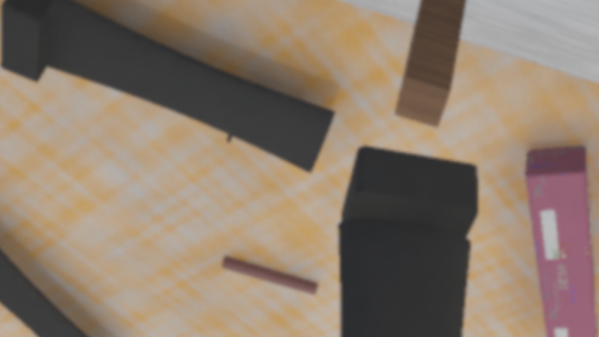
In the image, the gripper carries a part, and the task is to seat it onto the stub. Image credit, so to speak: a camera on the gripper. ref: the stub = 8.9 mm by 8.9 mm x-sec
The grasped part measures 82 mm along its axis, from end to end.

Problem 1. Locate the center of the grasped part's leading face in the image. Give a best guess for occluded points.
(407, 190)

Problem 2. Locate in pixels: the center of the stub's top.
(422, 103)

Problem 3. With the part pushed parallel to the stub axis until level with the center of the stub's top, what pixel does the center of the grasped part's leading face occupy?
(427, 87)

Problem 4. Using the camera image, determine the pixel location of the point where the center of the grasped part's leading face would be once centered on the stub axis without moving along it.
(401, 206)

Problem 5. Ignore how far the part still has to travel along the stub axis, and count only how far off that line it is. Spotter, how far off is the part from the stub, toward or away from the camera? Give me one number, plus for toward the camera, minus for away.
+3.7 mm

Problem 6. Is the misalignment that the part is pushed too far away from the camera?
No

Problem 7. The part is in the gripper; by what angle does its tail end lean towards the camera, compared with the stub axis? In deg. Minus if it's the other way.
-10.9

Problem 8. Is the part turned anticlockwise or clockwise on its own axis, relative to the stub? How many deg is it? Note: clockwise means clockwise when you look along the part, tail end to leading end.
0.8 deg anticlockwise

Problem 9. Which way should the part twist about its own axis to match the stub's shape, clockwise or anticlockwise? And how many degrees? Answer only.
0.8 deg clockwise

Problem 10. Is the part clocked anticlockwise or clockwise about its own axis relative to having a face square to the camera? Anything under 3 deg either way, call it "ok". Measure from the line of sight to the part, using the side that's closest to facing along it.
Clockwise

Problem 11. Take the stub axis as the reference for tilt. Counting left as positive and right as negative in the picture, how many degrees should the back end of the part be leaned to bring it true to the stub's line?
7.7°

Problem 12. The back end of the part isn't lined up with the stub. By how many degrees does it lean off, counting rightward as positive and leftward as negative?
+7.7°
